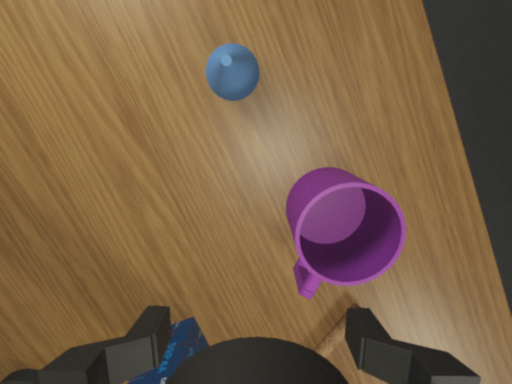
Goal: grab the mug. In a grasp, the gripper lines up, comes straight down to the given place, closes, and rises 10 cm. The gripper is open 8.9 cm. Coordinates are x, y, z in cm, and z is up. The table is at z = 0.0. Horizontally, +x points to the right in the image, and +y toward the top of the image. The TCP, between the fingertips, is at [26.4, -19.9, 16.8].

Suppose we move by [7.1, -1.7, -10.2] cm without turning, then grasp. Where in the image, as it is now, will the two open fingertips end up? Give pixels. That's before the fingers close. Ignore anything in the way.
[288, 258] and [389, 259]

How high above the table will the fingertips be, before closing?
6.5 cm

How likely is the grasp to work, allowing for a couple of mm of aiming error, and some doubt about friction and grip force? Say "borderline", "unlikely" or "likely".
borderline
